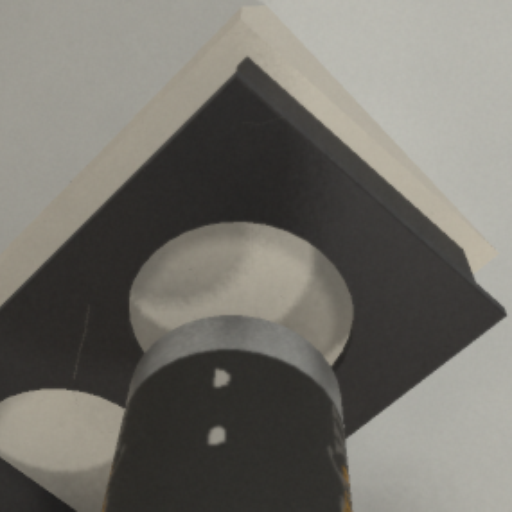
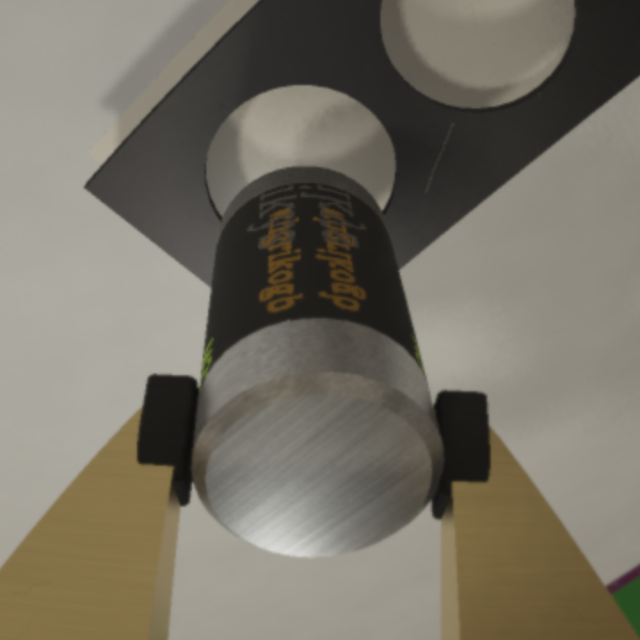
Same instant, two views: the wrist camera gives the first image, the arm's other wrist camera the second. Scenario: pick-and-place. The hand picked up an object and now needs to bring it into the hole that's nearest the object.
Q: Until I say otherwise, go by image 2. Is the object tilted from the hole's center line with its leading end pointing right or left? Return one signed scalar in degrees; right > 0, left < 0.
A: -0.2

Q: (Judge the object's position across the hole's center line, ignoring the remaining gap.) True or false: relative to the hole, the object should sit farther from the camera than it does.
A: False
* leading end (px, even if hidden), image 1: (235, 394)
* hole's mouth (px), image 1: (239, 321)
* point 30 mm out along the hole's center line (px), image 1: (233, 433)
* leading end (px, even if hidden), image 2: (302, 240)
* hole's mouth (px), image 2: (301, 176)
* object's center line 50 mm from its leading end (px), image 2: (312, 392)
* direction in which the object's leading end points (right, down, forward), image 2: [-0.08, -0.62, 0.78]
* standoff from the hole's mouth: 24.8 mm
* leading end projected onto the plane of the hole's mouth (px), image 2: (300, 190)
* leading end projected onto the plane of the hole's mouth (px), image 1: (240, 307)
